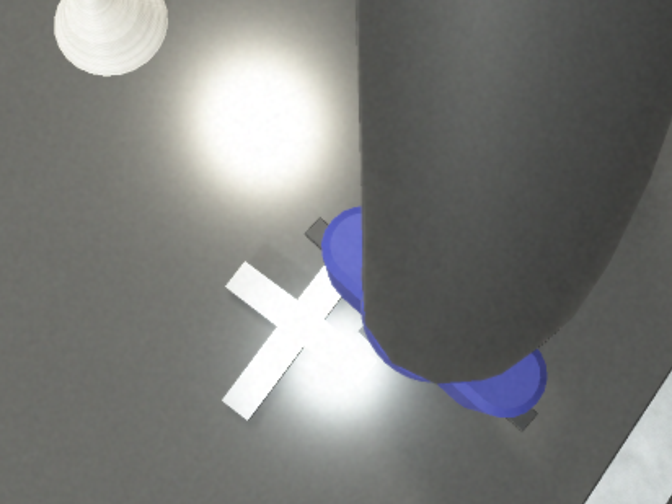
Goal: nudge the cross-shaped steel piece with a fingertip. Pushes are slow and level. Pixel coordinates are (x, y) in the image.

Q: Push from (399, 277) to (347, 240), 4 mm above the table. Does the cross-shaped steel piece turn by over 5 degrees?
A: Yes.

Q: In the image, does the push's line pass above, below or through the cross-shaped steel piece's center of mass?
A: Above it
